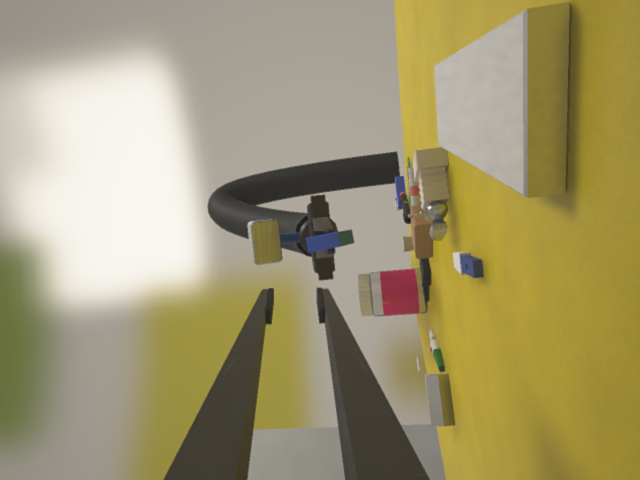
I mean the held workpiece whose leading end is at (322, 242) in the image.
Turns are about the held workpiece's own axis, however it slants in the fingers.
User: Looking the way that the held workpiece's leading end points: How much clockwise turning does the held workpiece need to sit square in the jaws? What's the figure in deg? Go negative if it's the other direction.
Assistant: -6
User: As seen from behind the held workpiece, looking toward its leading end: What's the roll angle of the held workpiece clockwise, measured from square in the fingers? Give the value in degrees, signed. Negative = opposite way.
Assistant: +6
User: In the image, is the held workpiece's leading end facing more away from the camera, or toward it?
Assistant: Toward
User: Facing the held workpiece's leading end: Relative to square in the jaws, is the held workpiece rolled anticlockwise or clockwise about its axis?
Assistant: Anticlockwise
